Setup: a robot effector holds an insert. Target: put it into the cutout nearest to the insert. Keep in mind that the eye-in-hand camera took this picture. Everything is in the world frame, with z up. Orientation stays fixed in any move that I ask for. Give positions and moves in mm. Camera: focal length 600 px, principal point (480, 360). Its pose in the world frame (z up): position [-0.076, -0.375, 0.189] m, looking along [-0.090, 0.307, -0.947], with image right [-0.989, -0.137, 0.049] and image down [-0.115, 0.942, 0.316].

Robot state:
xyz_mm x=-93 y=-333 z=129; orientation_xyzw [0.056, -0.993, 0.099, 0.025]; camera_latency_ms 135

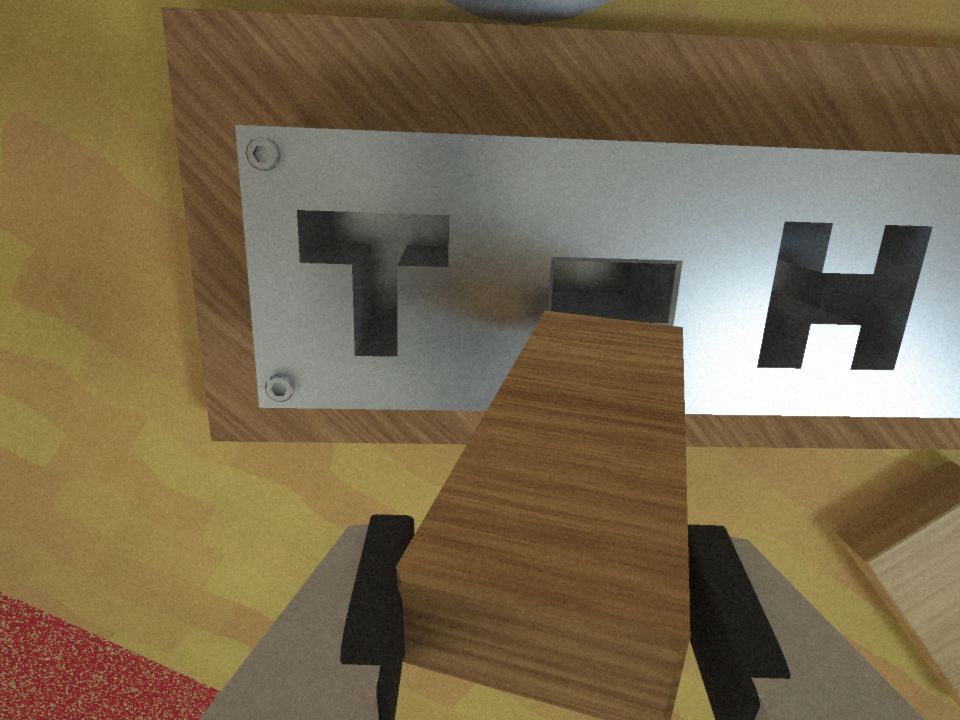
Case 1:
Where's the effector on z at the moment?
129

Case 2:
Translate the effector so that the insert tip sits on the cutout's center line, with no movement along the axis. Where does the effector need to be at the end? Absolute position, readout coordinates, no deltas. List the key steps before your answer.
Now at x=-93 y=-333 z=129
Move by x=-4 y=-8 z=0
x: -93 - 4 = -97
y: -333 - 8 = -341
z: 129 + 0 = 129
Answer: x=-97 y=-341 z=129
